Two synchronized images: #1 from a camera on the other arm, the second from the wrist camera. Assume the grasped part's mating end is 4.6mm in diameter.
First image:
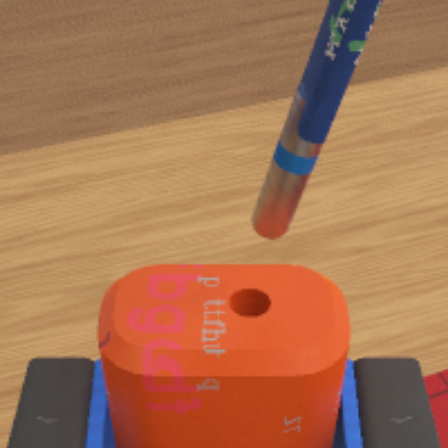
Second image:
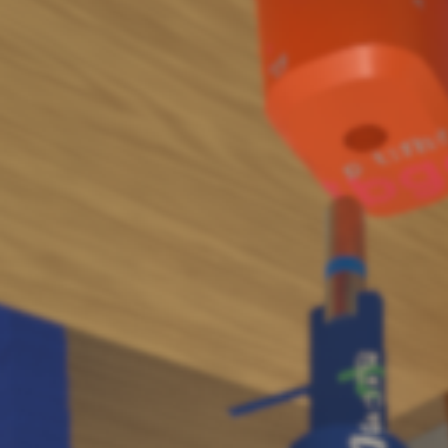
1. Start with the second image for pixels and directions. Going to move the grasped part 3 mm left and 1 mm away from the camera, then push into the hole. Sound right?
No. That move goes the wrong way. Tilt the grasped part's back end 4° right and 14° away from the camera, pivoting on its leading end. Move the grasped part 3 mm right and 1 mm away from the camera. Then push it straight in.
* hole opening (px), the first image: (249, 302)
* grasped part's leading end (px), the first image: (267, 228)
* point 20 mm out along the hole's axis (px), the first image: (254, 164)
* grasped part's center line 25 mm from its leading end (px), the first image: (344, 27)
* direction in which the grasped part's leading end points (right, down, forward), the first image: [-0.25, 0.62, 0.74]
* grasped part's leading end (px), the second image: (345, 207)
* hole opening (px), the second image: (365, 138)
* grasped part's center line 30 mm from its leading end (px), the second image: (347, 422)
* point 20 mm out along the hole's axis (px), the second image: (384, 292)
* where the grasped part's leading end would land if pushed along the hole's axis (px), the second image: (337, 137)
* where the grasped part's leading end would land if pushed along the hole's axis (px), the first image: (264, 287)
